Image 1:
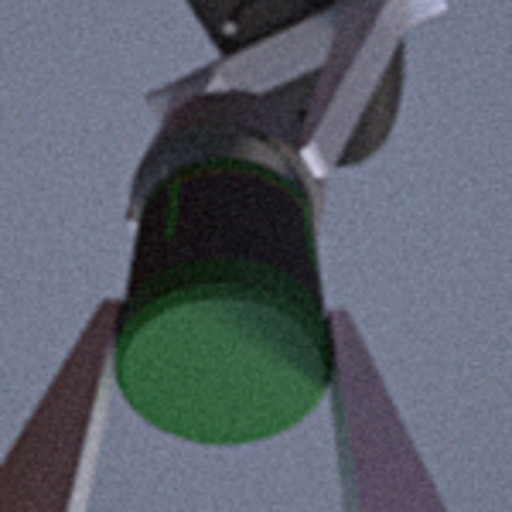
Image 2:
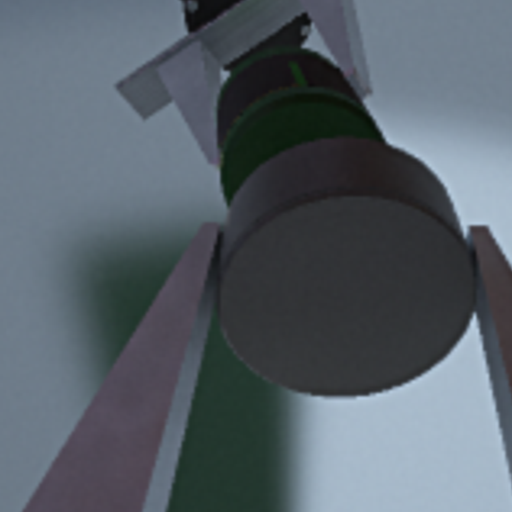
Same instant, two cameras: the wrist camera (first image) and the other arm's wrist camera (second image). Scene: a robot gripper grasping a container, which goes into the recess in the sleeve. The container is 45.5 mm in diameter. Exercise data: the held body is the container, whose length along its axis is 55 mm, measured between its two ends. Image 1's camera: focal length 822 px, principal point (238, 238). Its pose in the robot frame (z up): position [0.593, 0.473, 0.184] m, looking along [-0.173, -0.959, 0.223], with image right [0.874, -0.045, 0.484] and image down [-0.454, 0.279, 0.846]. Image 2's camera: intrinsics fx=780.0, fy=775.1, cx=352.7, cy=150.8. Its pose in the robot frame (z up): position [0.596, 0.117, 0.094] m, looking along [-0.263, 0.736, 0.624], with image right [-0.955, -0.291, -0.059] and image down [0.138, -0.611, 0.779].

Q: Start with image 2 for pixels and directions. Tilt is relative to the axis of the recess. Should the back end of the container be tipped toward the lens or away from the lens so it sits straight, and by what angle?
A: Toward the lens, 6°

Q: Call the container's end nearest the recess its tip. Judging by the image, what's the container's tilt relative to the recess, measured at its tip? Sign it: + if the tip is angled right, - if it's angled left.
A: 6°

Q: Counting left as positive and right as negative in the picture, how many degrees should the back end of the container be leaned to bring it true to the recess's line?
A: -6°

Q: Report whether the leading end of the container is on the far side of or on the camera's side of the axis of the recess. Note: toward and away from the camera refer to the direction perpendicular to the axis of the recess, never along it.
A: Camera's side
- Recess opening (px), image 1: (224, 212)
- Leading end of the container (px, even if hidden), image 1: (225, 229)
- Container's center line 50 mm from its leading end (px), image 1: (223, 362)
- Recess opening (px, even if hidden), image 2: (341, 239)
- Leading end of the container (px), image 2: (308, 177)
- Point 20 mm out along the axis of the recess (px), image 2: (335, 196)
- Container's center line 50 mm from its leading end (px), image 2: (287, 116)
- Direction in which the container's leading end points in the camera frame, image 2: [0.19, 0.36, -0.91]
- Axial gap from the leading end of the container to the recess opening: 22.3 mm
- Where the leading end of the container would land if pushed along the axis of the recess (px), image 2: (311, 224)
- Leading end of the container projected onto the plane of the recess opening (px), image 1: (238, 189)

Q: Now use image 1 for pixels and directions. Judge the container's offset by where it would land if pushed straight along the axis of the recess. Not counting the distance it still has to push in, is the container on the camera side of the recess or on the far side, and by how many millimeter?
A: On the camera side, 8.5 mm.

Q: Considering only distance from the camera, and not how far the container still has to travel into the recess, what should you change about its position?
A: Move it farther from the camera
